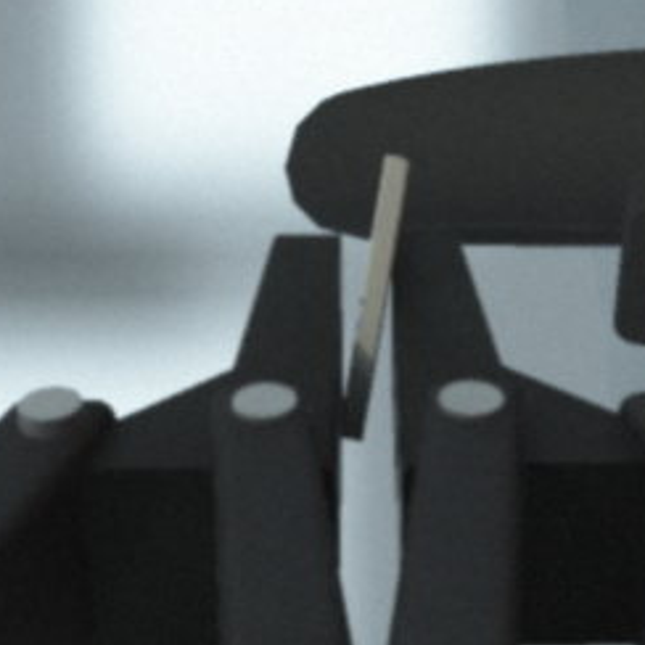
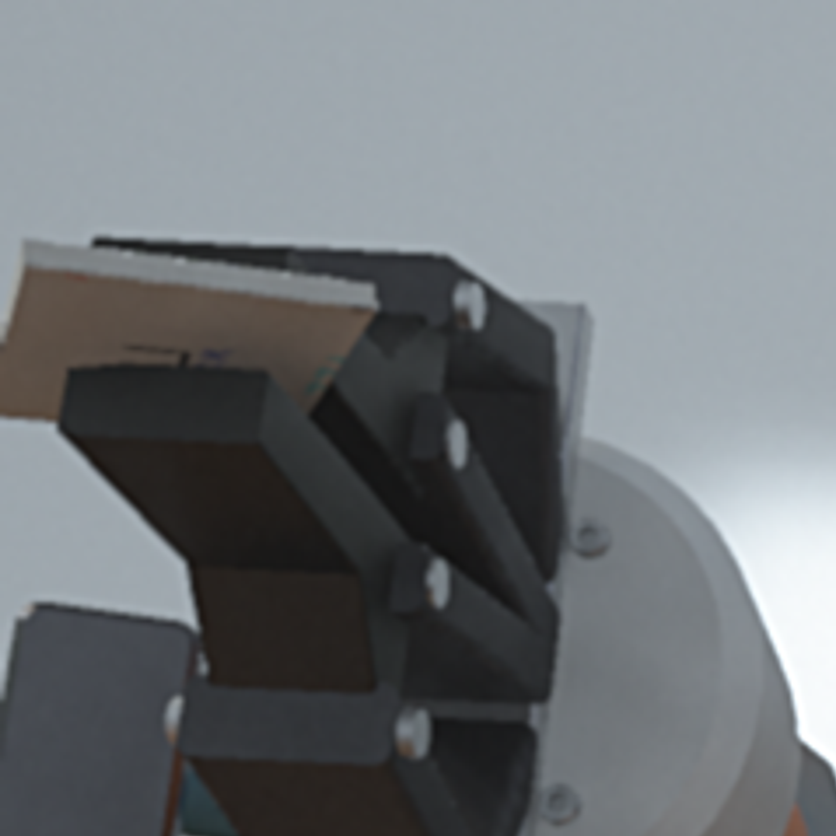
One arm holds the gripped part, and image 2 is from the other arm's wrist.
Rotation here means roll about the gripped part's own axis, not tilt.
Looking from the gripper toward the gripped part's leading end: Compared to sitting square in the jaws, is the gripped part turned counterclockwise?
No

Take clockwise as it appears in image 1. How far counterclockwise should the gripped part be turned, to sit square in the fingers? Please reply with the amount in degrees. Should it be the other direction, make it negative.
10.3

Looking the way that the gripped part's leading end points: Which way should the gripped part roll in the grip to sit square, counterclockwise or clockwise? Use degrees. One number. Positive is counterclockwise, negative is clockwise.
10.3
